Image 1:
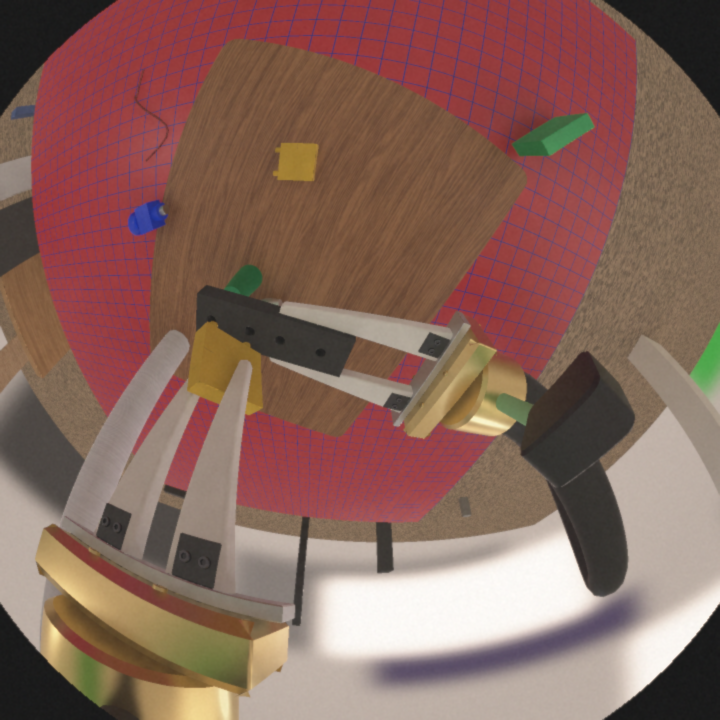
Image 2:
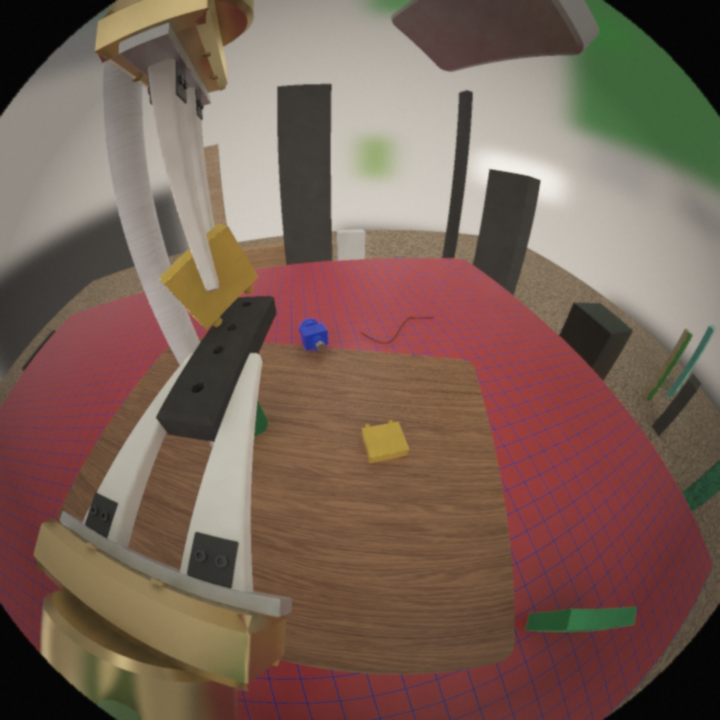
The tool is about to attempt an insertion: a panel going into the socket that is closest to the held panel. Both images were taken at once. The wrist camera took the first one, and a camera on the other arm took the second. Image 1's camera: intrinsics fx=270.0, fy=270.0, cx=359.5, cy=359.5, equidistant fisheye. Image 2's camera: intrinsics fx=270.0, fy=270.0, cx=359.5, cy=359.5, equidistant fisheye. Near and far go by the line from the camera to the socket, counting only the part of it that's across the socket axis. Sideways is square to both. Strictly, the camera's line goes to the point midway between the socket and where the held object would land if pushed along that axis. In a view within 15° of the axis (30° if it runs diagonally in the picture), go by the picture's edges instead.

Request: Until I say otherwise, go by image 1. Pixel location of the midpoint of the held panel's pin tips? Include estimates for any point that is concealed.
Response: (230, 334)
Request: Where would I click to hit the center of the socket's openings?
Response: (229, 325)
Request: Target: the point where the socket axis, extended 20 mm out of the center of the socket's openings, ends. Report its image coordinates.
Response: (217, 343)
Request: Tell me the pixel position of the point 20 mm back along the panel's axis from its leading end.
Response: (228, 360)
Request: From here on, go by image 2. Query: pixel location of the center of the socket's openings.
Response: (239, 314)
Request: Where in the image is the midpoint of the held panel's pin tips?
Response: (233, 306)
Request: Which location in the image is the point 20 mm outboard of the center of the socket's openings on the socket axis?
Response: (232, 286)
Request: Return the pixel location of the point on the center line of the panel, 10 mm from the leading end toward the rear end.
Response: (225, 296)
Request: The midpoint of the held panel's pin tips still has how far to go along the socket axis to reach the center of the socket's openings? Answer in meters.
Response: 0.008 m
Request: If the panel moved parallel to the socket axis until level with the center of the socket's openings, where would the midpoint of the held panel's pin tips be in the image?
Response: (236, 317)
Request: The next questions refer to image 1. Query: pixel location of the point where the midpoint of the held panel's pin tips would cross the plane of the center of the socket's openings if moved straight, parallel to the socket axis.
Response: (234, 328)
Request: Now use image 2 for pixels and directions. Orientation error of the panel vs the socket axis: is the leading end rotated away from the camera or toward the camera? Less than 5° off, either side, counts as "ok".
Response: Away
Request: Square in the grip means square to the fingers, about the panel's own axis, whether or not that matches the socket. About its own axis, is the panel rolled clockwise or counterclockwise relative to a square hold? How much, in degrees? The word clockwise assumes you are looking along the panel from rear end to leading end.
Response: Counterclockwise, 29°
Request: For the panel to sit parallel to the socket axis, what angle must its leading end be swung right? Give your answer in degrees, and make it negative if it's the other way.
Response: -19
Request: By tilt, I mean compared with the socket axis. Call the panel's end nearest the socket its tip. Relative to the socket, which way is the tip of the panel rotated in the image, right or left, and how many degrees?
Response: Right, 19 degrees
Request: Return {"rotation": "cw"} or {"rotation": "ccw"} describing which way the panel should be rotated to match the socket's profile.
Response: {"rotation": "ccw"}
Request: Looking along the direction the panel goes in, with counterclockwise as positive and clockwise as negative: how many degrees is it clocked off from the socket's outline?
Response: -38°
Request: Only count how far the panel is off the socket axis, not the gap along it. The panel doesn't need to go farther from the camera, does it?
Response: Yes, it does.
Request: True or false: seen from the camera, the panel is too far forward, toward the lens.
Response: True
